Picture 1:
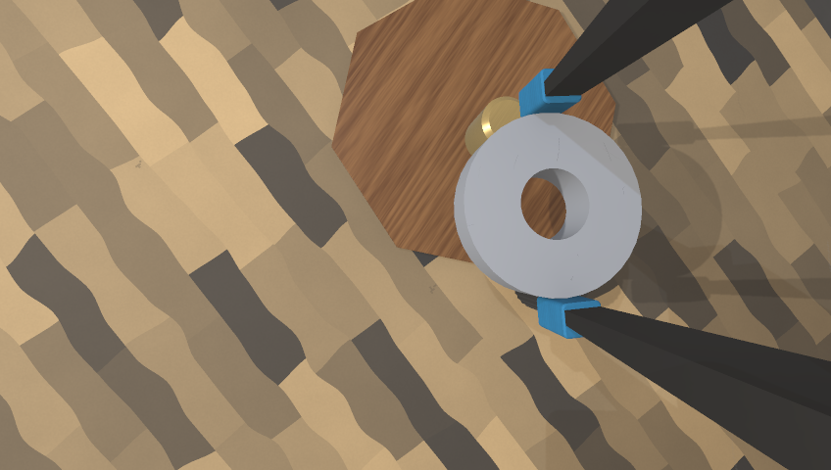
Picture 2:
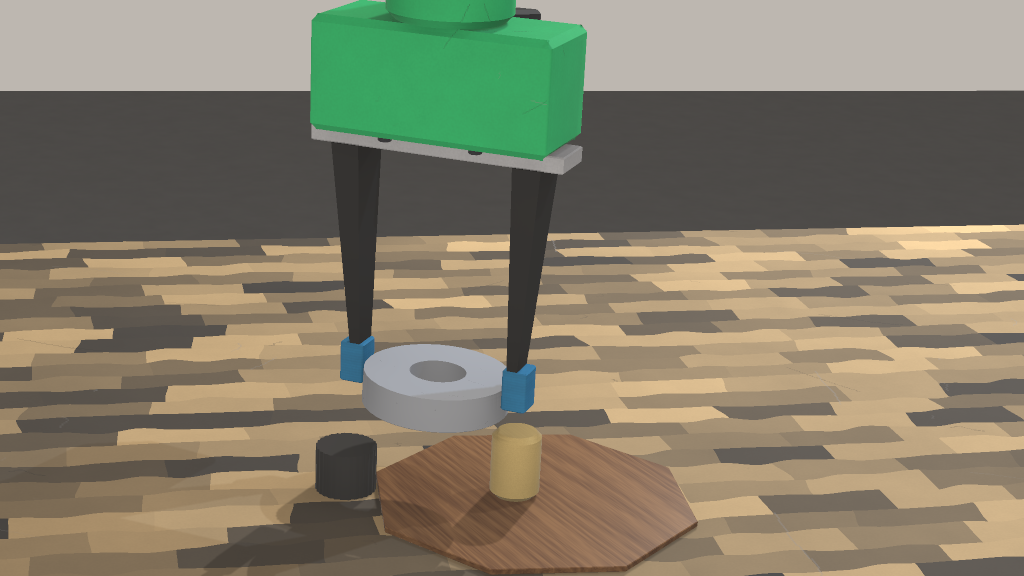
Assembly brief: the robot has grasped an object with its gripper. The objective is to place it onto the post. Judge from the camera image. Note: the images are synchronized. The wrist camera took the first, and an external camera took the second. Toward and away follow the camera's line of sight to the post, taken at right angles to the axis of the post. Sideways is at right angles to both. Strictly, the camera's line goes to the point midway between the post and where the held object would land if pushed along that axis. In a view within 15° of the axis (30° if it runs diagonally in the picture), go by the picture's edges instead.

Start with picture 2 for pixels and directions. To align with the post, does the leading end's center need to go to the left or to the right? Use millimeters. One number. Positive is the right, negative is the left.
30.9
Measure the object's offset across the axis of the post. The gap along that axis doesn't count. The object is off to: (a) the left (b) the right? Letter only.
a
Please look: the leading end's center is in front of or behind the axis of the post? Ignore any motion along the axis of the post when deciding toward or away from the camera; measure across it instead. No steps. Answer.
behind
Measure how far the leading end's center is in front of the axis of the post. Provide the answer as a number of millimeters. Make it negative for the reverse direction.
-7.8
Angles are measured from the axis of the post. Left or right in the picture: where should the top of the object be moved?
Left
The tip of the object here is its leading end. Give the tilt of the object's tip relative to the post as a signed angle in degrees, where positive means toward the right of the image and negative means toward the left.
-2.3°
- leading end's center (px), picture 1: (535, 209)
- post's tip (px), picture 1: (509, 120)
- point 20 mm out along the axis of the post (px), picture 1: (536, 97)
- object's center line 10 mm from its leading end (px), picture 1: (550, 205)
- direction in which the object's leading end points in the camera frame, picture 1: [-0.11, 0.07, 0.99]
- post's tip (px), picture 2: (517, 430)
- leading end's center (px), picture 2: (435, 403)
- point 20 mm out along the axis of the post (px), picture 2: (520, 380)
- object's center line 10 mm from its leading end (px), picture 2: (437, 378)
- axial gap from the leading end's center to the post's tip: 6.3 mm
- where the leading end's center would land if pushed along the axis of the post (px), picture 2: (434, 418)
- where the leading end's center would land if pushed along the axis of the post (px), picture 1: (527, 211)
